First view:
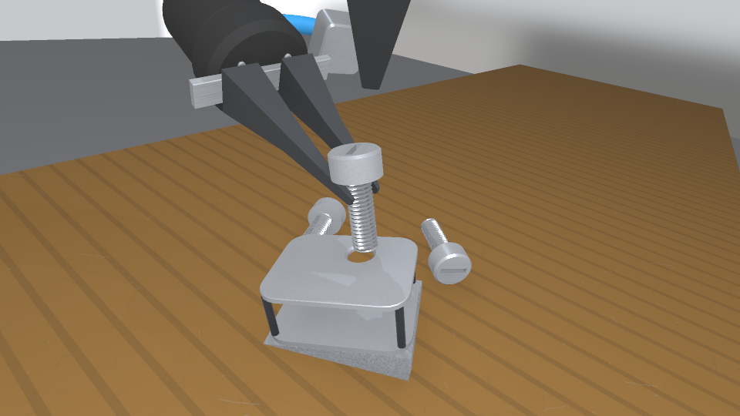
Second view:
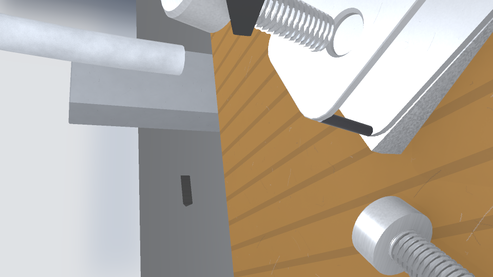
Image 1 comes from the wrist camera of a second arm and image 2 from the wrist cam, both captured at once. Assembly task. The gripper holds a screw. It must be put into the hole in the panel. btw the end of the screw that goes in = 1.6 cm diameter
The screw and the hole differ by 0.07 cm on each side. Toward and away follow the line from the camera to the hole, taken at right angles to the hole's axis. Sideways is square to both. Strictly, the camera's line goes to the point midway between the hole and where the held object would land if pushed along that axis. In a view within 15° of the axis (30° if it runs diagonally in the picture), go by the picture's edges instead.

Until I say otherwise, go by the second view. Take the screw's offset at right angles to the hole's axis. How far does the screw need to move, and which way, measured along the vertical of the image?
4.0 mm toward the top

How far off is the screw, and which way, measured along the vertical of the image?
4.0 mm toward the bottom

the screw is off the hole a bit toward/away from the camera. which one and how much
away, 3.8 mm

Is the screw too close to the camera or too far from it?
Too far

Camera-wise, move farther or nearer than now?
Nearer

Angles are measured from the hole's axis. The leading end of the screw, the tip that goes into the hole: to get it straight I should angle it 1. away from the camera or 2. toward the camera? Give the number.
2

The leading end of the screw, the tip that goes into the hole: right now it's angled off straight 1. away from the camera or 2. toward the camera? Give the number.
1
